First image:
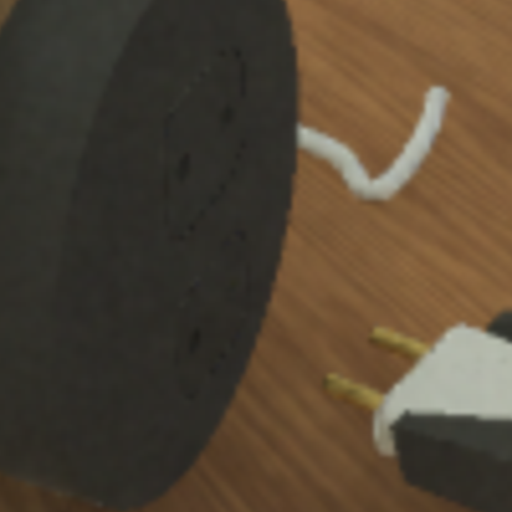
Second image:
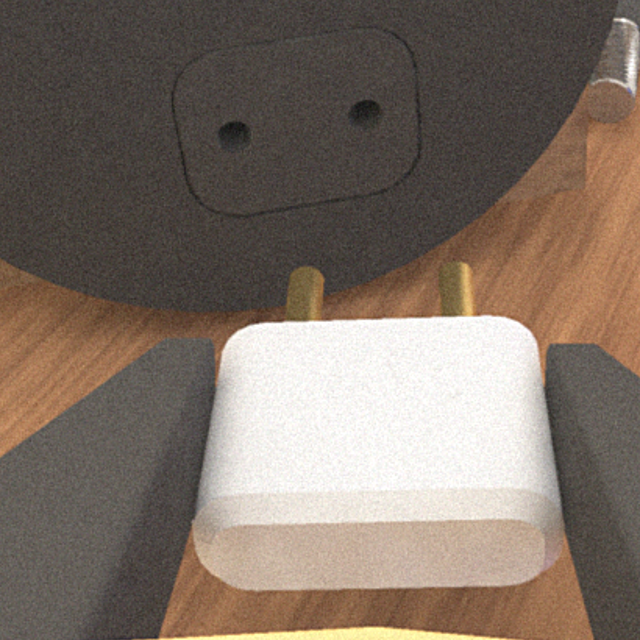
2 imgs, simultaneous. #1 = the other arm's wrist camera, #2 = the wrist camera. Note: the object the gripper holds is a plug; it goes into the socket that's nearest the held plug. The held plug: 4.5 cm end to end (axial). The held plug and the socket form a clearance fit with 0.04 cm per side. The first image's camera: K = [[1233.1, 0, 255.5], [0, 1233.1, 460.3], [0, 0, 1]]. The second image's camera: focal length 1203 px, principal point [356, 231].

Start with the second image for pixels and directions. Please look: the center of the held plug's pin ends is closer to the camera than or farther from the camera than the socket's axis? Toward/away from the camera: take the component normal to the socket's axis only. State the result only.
Farther
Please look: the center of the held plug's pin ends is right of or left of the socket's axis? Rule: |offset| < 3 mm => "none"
Right
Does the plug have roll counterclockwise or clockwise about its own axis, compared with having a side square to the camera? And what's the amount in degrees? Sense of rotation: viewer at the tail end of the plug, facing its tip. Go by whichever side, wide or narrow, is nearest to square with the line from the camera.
Counterclockwise, 3°
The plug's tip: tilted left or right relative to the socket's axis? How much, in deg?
Right, 11°
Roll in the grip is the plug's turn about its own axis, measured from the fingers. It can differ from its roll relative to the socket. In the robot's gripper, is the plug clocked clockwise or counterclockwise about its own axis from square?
Counterclockwise
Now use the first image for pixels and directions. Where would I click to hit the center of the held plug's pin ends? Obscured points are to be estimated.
[349, 357]
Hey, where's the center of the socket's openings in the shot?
[214, 315]
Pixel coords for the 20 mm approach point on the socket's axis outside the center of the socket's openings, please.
[303, 338]
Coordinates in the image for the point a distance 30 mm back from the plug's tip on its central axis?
[478, 409]
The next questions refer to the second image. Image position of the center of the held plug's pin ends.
[380, 275]
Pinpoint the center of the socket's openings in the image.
[300, 126]
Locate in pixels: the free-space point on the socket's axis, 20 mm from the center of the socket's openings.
[321, 202]
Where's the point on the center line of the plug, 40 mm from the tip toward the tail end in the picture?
[377, 516]
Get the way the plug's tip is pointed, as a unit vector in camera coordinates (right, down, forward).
[0.02, -0.58, 0.82]
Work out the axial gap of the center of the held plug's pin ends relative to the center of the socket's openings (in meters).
0.028 m
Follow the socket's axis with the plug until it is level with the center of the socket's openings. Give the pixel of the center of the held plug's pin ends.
[343, 160]
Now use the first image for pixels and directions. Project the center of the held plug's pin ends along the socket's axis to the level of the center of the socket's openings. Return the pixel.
[226, 325]
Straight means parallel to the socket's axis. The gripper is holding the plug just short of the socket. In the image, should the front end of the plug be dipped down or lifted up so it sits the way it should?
down
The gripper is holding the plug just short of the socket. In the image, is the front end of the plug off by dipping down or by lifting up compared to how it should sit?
up
